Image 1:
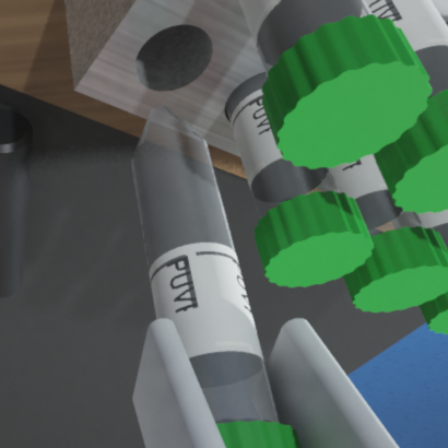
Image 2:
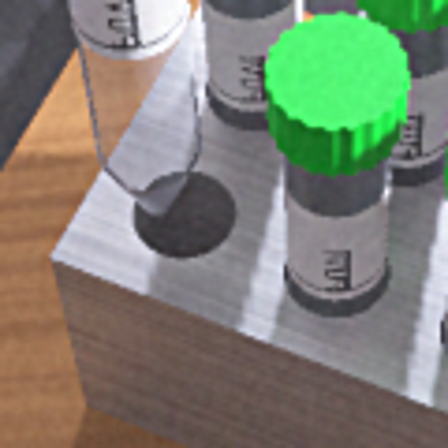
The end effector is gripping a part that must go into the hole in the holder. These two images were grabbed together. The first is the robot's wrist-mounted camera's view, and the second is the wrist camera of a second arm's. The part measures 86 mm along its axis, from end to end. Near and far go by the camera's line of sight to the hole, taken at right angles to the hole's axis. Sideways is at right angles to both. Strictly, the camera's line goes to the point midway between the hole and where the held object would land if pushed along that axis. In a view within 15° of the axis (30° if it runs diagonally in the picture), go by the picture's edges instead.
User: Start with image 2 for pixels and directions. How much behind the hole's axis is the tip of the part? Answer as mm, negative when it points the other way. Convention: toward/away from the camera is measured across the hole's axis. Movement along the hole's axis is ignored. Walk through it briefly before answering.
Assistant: Image 2: tip at (157, 204), hole at (184, 214)
Image 1: tip at (159, 112), hole at (173, 59)
Let g be the gap along the axis, d the offset away from image 2's camera, and s the offset to the right in image 2
s ≈ -4.0 mm
In image 2 it looks 2.0 mm out along the axis: 0.59 g + 0.81 d + 0.01 s = 2.0
In image 1 it looks 9.5 mm out along the axis: 0.63 g - 0.73 d + 0.24 s = 9.5
Solving: g = 10.6 mm, d = -5.2 mm
Answer: -5.2
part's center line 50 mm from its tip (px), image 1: (199, 301)
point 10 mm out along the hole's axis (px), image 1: (180, 89)
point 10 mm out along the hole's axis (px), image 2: (179, 176)
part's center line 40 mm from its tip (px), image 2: (131, 26)
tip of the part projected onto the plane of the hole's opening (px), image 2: (163, 243)
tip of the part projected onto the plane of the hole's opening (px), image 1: (152, 81)
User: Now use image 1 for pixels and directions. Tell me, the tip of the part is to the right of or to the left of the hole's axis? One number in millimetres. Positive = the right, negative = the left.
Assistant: -5.3
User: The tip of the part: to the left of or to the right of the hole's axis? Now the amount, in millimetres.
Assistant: left, 5.3 mm
